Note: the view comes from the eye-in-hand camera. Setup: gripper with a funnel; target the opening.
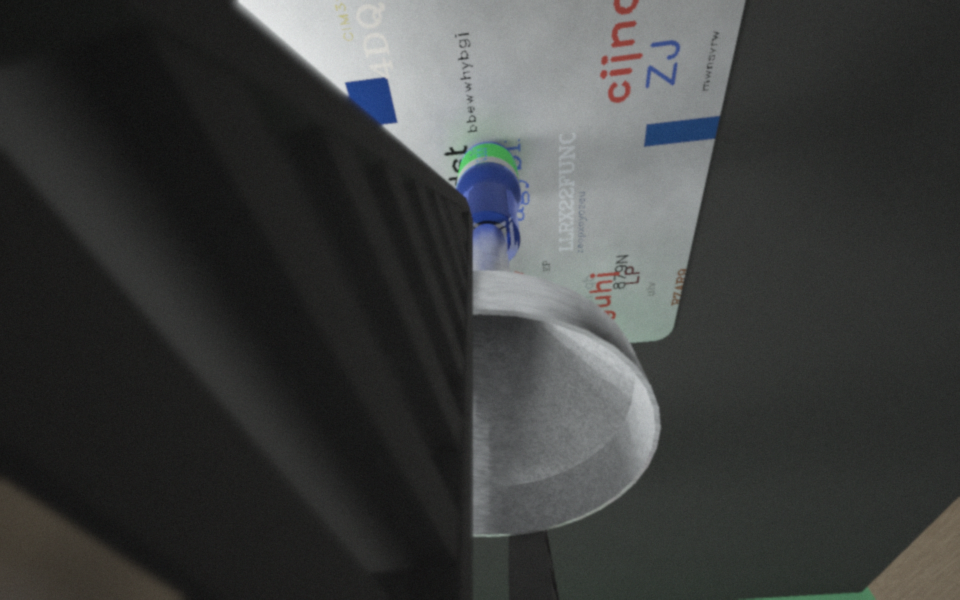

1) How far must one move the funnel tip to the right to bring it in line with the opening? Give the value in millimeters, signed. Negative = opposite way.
0
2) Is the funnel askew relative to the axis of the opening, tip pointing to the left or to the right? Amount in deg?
0°
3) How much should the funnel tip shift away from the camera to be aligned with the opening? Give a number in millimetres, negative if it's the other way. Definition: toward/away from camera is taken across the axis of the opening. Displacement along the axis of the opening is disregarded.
2
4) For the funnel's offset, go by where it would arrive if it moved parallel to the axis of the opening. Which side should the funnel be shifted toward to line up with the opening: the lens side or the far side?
the far side
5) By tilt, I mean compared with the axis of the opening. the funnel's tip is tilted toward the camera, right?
no
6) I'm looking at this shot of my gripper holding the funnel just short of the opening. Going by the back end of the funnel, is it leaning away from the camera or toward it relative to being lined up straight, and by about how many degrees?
Toward the camera, 3°
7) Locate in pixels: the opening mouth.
[488, 241]
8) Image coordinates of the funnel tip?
[487, 240]
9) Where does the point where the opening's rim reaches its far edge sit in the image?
[488, 261]
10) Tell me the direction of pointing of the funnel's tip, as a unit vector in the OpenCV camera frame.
[0.01, -0.54, 0.84]
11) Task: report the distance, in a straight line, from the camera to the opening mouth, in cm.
13.7 cm
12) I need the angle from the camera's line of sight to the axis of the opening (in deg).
27
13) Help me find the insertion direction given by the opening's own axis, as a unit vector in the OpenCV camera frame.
[0.00, -0.59, 0.81]
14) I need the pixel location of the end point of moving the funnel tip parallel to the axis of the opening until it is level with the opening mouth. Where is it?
[487, 236]
